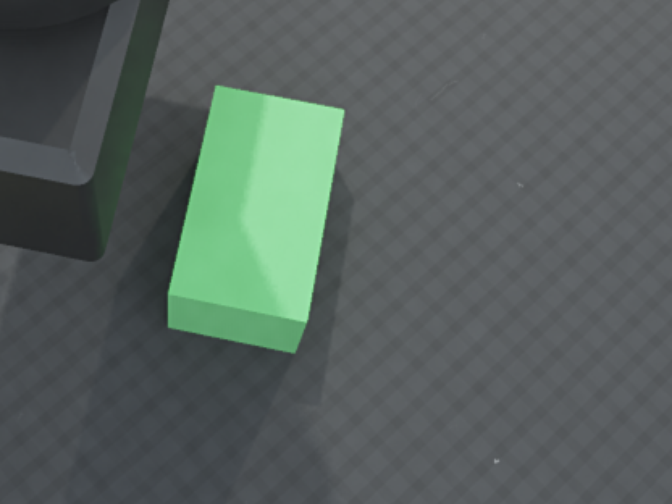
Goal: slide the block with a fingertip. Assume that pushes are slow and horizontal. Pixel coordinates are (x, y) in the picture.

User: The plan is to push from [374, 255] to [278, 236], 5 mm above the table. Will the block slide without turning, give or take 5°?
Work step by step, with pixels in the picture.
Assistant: In the picture, it goes mostly left.
The center of mass is at [255, 219]. Projected to the push's height, it's at [253, 232].
The push's line passes through the center of mass.
Pushing left, through the center of mass, slides it with almost no turn.
Answer: Yes.
